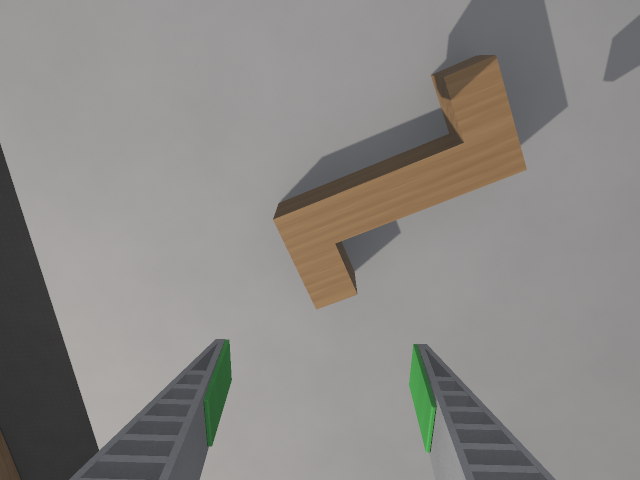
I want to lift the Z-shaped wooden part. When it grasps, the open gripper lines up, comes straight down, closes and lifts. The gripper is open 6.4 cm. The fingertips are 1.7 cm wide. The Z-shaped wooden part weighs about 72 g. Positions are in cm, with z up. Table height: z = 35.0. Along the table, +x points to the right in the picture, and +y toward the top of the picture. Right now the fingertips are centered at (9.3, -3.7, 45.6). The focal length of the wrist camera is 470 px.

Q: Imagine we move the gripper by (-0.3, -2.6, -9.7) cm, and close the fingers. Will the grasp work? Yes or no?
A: No

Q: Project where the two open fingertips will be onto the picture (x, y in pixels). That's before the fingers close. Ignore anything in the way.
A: (262, 295) and (374, 298)
